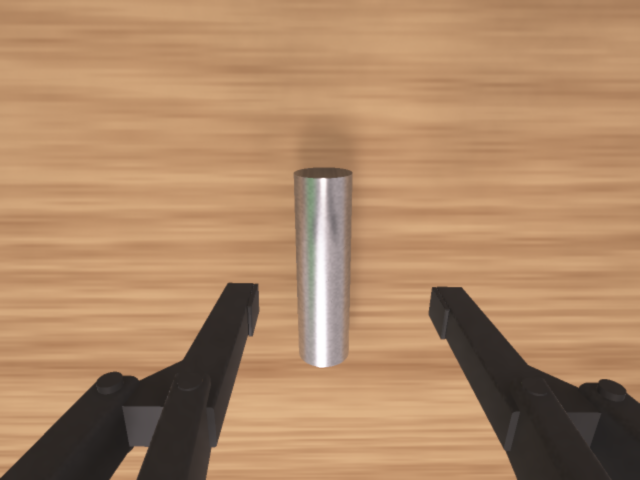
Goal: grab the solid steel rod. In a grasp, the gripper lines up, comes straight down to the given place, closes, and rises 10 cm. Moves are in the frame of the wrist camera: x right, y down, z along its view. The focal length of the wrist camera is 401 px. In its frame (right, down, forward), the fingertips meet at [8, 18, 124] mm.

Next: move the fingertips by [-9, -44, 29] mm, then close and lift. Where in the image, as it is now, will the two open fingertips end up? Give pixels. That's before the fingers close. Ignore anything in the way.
[246, 171] and [385, 174]

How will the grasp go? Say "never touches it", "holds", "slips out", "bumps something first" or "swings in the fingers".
holds

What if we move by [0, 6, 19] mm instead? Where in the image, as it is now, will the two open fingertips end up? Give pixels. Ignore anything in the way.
[267, 306] and [415, 308]

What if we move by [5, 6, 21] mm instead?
[282, 306] and [428, 309]

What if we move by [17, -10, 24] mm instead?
[313, 261] and [456, 264]
